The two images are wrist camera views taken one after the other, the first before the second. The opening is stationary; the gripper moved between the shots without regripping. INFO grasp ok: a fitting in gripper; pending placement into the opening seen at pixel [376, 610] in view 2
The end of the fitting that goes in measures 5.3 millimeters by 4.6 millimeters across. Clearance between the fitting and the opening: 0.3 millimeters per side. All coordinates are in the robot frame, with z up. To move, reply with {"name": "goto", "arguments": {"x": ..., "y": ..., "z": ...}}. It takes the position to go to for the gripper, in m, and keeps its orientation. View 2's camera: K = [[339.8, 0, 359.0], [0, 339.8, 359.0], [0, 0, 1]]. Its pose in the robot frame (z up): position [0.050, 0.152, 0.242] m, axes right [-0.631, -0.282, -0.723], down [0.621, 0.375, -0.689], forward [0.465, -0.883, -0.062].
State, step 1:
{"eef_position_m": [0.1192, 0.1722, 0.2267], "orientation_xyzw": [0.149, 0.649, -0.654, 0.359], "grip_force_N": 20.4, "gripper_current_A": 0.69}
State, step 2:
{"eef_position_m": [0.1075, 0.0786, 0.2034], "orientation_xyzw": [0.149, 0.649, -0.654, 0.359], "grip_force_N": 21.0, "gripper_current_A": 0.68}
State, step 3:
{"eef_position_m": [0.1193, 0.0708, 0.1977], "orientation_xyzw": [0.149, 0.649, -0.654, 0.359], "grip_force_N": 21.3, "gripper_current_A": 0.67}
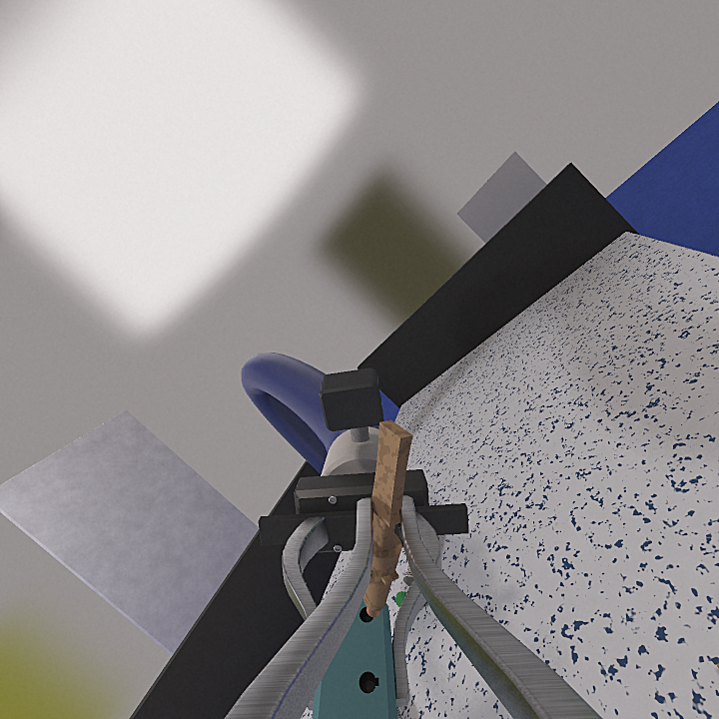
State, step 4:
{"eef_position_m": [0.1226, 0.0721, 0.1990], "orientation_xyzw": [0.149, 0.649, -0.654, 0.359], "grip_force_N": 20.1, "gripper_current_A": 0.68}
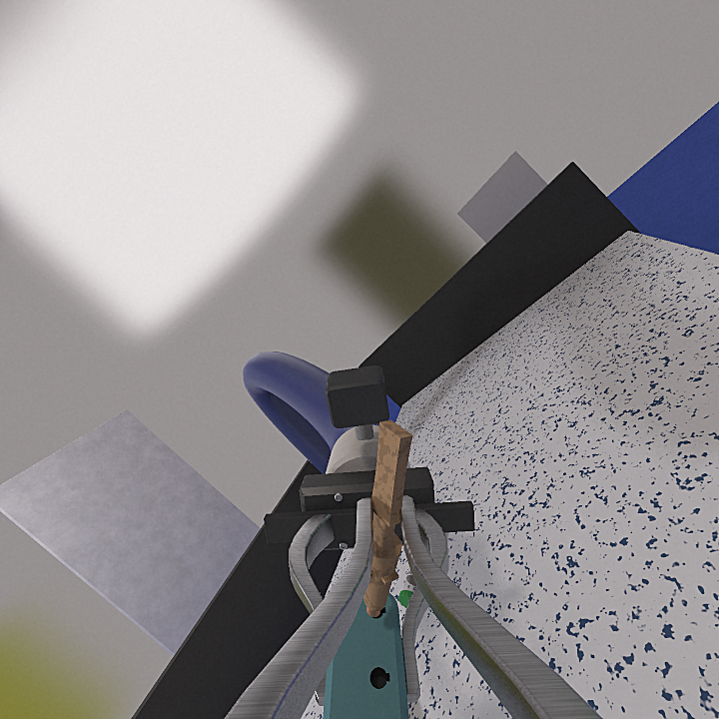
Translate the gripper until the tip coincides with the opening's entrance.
{"name": "goto", "arguments": {"x": 0.1320, "y": 0.0648, "z": 0.1915}}
